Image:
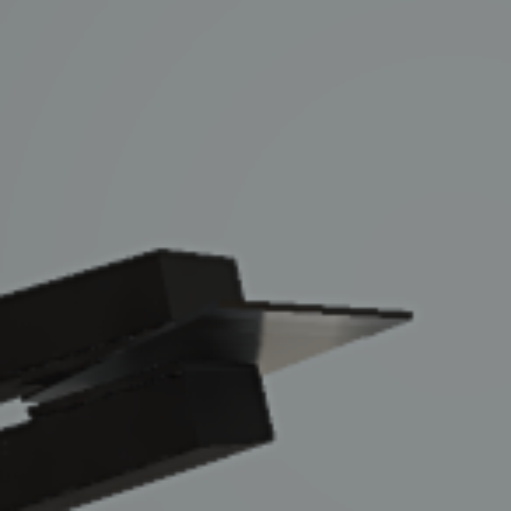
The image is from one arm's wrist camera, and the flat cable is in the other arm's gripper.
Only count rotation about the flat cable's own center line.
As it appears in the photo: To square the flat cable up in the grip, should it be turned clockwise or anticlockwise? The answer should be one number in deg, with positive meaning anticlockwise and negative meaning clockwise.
+8

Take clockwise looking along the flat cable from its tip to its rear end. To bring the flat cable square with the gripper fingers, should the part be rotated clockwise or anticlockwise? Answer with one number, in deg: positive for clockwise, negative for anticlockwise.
-8

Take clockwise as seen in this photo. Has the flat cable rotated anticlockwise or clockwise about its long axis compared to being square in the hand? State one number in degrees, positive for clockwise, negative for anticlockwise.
+8

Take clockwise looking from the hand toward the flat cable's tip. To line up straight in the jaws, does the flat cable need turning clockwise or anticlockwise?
Clockwise
